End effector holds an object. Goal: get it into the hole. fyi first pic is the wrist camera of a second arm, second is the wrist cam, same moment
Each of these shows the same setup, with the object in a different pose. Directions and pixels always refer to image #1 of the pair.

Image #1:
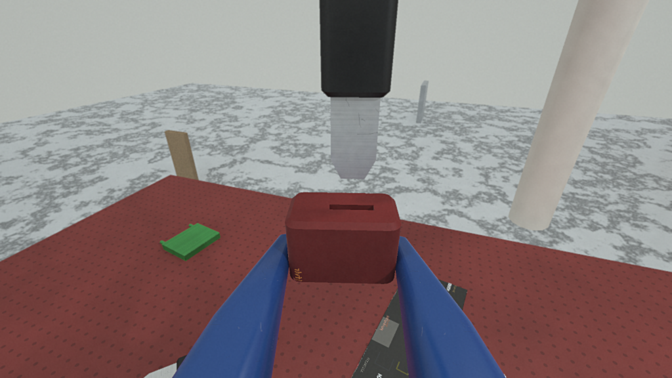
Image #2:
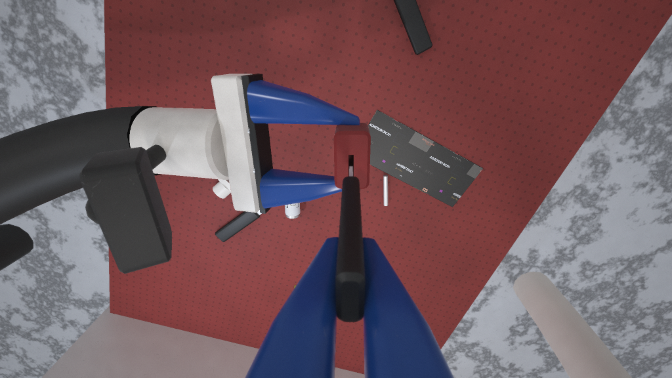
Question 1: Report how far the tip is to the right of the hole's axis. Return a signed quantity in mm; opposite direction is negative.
0.0
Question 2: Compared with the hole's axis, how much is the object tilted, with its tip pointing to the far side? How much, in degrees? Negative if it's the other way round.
0
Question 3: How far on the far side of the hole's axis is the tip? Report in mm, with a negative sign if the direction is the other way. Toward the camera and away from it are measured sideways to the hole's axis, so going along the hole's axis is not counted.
0.0
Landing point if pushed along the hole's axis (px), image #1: (351, 207)
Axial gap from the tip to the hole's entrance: 13.1 mm

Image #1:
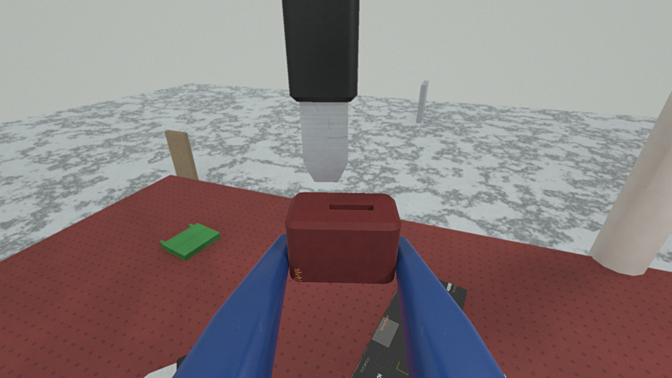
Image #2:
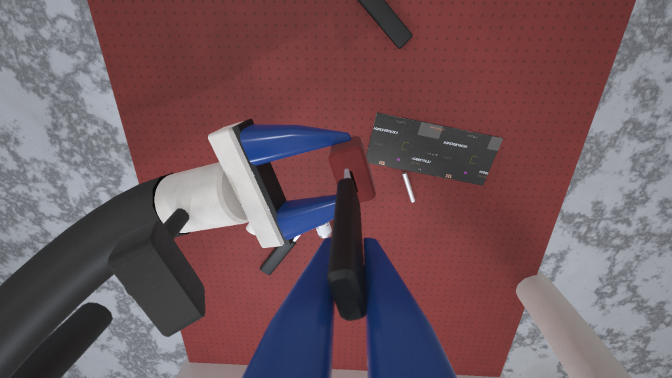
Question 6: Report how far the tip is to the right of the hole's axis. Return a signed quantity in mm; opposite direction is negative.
-10.1
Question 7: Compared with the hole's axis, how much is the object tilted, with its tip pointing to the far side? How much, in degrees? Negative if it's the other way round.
0
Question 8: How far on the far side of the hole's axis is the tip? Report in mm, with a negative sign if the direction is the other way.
0.5
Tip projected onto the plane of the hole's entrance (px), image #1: (326, 206)
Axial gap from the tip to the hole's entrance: 11.4 mm

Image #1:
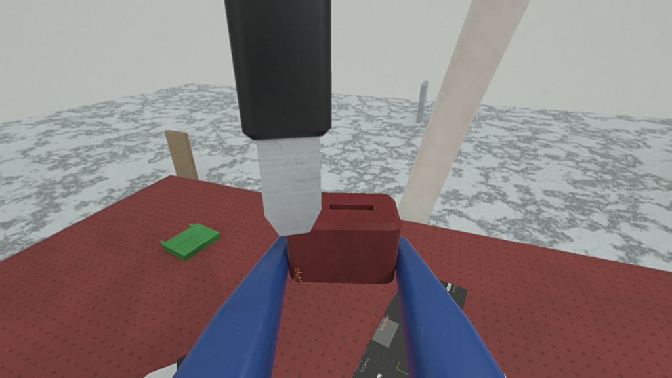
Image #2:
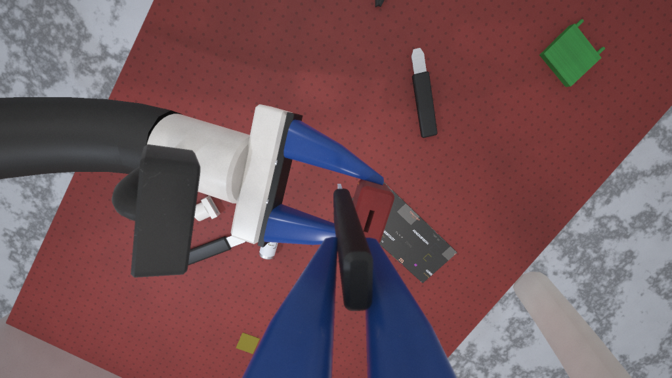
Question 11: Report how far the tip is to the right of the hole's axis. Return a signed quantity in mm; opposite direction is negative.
-19.9
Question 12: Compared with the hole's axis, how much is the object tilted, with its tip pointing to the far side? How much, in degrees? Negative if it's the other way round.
-3
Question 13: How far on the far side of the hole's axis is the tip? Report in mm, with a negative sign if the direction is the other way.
-27.7
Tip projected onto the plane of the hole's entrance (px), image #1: (296, 254)
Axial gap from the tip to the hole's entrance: 8.6 mm

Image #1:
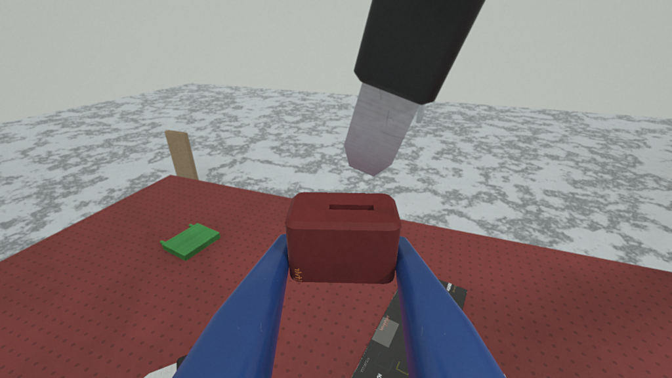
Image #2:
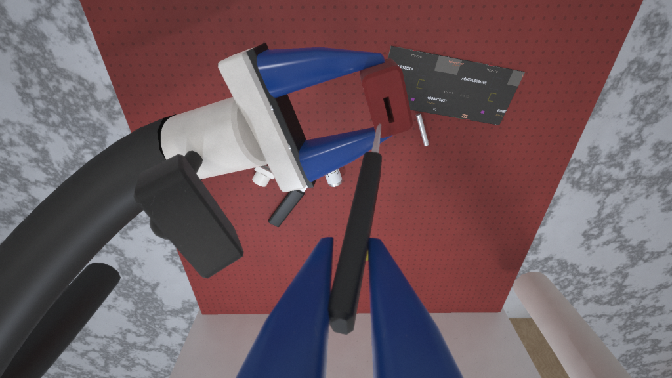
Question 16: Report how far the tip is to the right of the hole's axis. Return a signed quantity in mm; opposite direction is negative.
3.2
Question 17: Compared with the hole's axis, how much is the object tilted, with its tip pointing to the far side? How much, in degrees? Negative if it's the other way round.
17
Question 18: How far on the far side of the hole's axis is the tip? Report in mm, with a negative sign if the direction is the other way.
-9.4
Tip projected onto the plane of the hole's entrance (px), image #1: (359, 221)
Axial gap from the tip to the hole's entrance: 21.0 mm

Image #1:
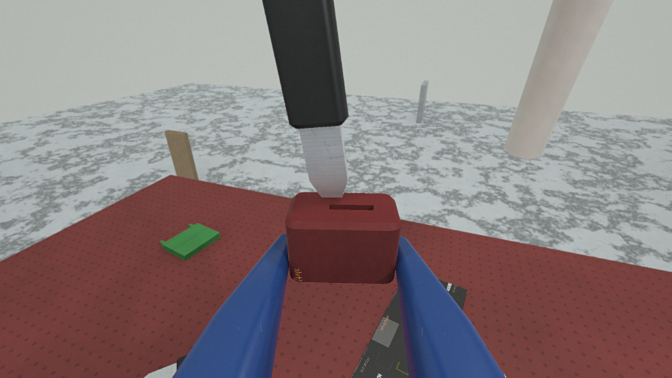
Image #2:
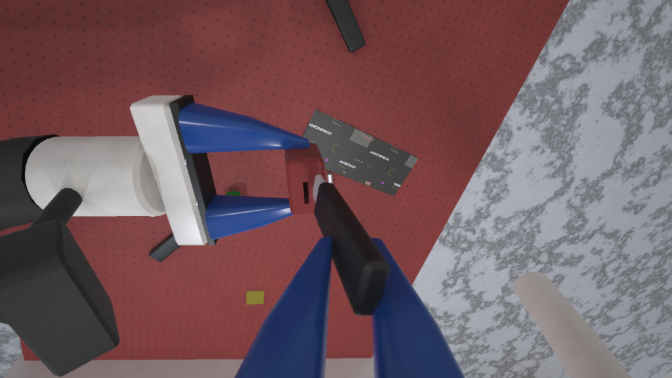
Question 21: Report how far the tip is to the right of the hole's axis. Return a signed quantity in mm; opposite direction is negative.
-8.1
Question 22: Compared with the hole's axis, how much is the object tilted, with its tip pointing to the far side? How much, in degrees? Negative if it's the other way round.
-3
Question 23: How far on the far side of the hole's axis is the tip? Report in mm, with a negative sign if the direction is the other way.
6.5
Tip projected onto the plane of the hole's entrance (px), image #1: (332, 198)
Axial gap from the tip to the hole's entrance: 0.9 mm
